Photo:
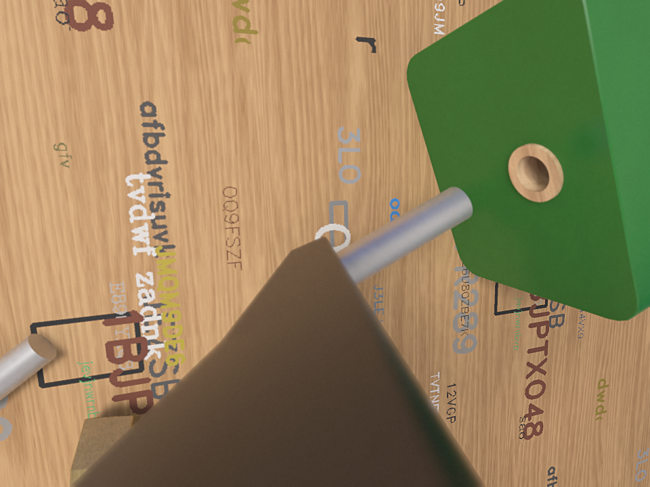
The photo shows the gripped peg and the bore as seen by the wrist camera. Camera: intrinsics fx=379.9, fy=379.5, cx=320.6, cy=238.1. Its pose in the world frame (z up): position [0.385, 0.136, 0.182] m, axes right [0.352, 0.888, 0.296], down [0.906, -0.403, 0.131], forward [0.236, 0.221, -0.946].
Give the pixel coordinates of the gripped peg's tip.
[459, 202]

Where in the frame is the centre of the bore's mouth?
[532, 174]

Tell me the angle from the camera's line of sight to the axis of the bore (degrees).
47

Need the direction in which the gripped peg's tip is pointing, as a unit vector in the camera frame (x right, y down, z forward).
[0.85, -0.47, 0.22]

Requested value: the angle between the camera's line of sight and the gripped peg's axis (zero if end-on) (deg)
57

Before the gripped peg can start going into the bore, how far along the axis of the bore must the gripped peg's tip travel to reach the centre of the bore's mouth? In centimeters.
3.04 cm

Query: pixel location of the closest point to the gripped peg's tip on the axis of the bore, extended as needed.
[468, 205]

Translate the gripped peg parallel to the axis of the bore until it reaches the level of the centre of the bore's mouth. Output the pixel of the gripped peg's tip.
[521, 173]

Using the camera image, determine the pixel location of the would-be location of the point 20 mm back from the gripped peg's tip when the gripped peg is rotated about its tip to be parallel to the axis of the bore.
[414, 224]

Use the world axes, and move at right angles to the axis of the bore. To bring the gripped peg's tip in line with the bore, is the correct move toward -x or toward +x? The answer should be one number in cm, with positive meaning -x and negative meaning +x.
-0.06

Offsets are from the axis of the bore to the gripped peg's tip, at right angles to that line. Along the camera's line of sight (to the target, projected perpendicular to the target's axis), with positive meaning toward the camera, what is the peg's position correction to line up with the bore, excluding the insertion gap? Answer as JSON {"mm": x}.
{"mm": 4.4}

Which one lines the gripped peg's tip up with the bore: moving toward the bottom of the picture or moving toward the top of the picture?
down

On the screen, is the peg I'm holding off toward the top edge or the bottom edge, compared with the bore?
top

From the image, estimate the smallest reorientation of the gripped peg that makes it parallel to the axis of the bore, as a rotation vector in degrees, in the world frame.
[1, 0, -4]

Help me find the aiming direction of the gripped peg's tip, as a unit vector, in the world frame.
[-0.08, 1.00, -0.02]

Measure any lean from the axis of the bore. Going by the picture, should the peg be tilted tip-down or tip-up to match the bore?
tip-down

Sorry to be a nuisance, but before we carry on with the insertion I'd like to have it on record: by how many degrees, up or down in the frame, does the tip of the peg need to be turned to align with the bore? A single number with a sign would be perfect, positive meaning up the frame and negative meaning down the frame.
-4°

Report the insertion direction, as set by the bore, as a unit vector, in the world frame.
[0.00, 1.00, 0.00]
